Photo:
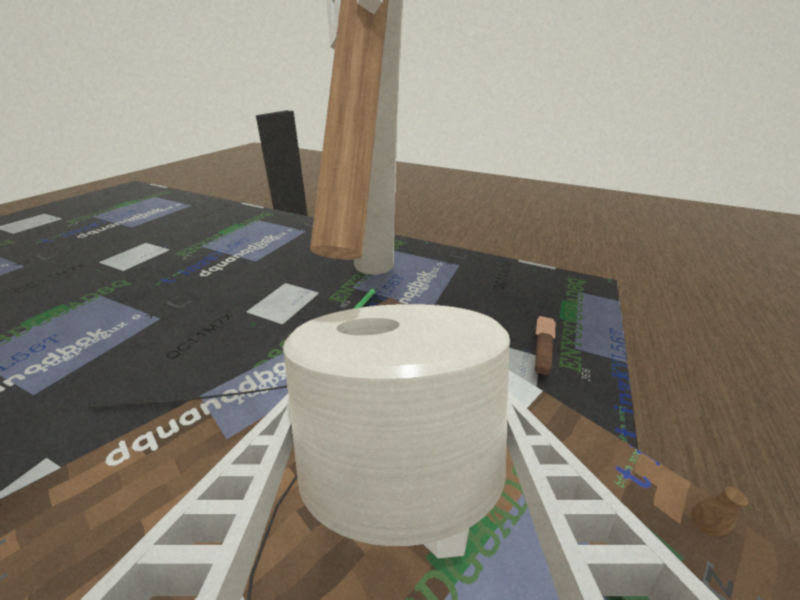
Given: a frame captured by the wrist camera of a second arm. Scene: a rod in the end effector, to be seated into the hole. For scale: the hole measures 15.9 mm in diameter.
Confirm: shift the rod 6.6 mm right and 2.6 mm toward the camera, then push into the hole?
Not yet. Swing the rod's back end 9.6 degrees left and 17.8 degrees toward the camera, pivoting on its tip. Then make that move, and slide it straight in.
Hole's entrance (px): (368, 325)
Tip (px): (336, 253)
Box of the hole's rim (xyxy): [336, 317, 399, 335]
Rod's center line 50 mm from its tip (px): (357, 67)
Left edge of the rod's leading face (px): (310, 250)
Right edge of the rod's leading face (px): (362, 256)
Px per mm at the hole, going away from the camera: 1.1
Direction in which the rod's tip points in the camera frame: [-0.09, 0.99, -0.12]
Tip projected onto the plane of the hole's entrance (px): (341, 325)
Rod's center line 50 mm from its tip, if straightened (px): (319, 19)
